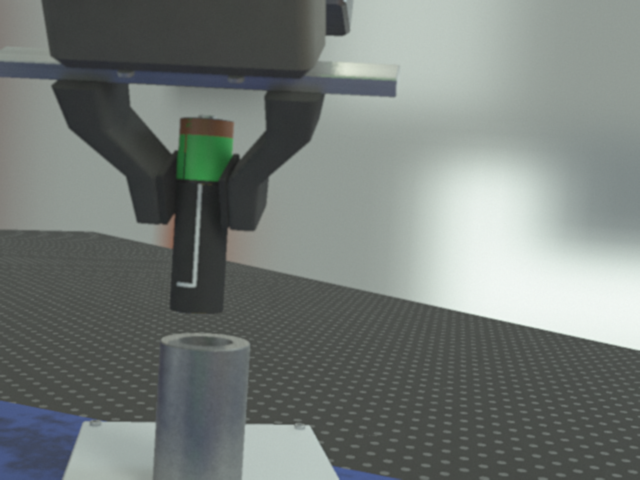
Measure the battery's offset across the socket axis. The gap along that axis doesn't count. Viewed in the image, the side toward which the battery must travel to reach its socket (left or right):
Right

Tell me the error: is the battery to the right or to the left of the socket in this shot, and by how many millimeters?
To the left, 3.7 millimeters
